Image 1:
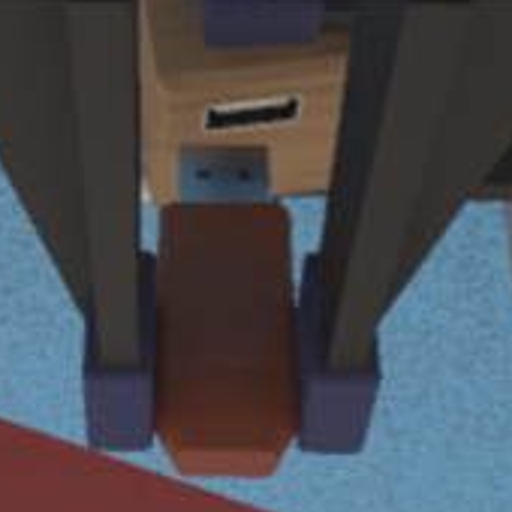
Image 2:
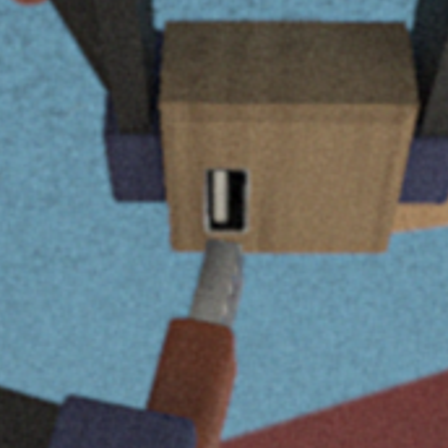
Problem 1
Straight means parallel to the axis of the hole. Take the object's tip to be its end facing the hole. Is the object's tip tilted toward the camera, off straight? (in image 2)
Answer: Yes.

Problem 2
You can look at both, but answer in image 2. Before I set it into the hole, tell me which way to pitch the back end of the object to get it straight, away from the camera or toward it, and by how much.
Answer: Toward the camera by 10°

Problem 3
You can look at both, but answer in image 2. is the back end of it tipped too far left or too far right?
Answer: left

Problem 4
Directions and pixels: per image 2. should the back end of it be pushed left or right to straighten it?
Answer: right

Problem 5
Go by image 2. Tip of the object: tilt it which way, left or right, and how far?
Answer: 13° to the left

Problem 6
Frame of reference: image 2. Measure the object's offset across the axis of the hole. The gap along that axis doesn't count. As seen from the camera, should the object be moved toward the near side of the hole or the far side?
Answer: near

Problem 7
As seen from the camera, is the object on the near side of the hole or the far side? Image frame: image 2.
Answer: far
